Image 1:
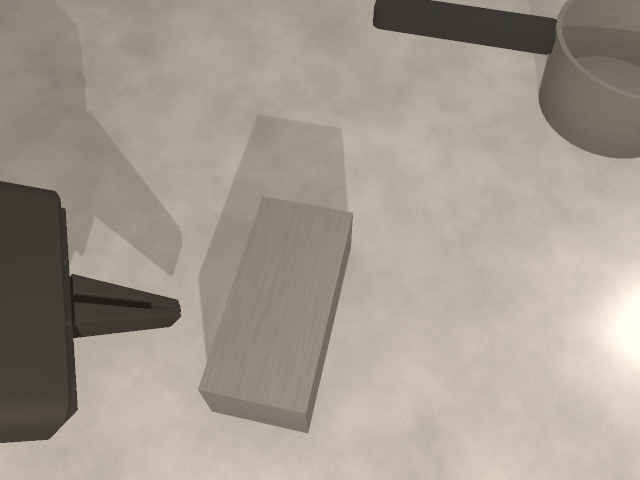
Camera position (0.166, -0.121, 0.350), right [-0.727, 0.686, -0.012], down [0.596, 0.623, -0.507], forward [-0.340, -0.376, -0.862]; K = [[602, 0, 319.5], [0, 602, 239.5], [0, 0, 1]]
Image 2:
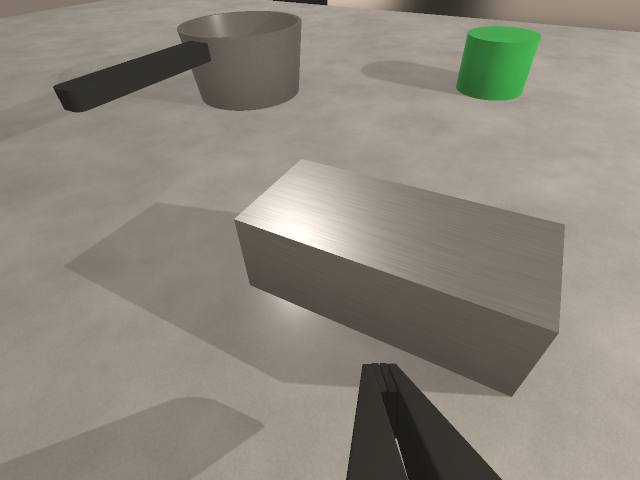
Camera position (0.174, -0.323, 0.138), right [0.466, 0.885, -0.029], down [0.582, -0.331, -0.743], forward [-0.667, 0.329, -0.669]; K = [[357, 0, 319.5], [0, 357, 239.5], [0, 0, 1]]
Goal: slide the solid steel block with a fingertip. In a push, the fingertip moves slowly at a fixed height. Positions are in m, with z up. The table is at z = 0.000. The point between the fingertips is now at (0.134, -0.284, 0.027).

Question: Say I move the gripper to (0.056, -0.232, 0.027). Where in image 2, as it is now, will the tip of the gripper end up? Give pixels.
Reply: (375, 208)

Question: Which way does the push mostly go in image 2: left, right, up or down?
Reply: up

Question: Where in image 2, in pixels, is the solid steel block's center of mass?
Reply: (389, 258)

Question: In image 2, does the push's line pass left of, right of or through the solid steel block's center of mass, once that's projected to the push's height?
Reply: Left of it

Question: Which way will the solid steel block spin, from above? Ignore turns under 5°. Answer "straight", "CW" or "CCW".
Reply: CW

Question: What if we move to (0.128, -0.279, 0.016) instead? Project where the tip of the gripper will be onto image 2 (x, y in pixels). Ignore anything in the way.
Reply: (379, 379)
